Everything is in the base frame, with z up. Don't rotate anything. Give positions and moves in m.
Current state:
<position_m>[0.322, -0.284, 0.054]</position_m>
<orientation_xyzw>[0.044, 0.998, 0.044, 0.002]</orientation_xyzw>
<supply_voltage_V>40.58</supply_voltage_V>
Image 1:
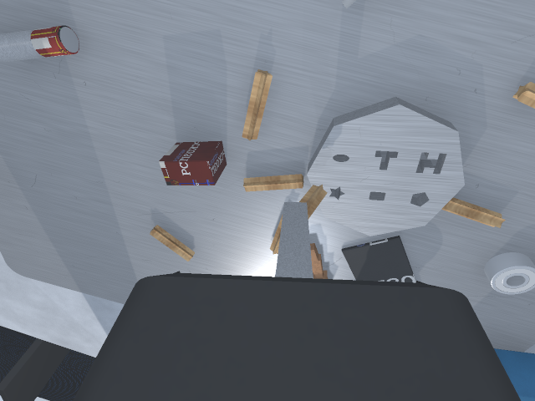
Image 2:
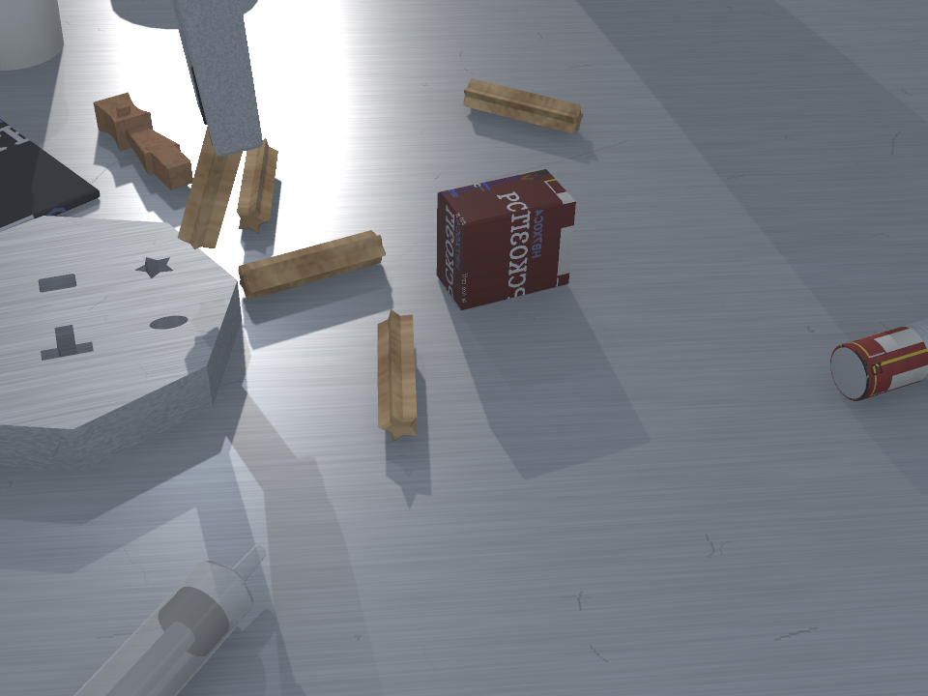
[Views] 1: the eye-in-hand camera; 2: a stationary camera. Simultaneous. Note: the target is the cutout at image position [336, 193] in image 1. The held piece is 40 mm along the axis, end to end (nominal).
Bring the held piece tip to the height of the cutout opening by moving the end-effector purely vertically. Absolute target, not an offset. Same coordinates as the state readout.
[0.322, -0.284, 0.043]
